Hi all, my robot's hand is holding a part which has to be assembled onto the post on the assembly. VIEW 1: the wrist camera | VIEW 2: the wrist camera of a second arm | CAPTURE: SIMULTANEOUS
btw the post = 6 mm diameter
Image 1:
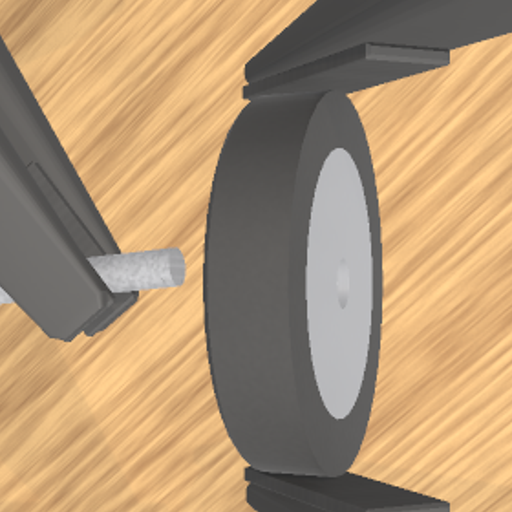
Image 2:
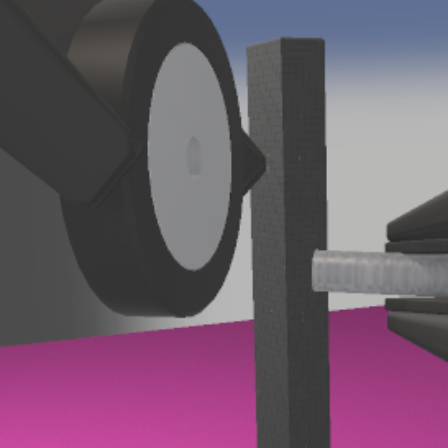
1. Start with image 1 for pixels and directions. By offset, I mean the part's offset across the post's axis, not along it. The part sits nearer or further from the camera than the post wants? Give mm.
Nearer, 16.0 mm.
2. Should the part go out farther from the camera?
Yes
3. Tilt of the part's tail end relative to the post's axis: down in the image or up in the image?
down
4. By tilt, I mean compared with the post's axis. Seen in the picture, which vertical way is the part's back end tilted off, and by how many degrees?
Down, 5°
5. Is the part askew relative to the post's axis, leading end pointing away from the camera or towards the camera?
towards
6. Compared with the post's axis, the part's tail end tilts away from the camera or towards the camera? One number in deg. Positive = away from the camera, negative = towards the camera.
2
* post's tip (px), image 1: [177, 266]
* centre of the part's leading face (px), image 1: [267, 283]
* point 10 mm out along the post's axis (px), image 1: [239, 260]
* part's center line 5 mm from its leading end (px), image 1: [304, 283]
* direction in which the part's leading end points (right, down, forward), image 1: [-0.90, 0.00, 0.44]
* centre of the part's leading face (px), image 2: [194, 158]
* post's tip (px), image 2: [315, 270]
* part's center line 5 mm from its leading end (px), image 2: [164, 158]
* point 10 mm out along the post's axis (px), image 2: [247, 267]
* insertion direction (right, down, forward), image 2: [0.98, 0.05, -0.20]
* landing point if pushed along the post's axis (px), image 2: [323, 160]
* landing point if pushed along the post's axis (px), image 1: [132, 296]
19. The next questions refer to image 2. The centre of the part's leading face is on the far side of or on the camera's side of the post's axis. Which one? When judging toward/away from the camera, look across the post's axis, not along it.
far side
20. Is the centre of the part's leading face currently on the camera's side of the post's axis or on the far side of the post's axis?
far side
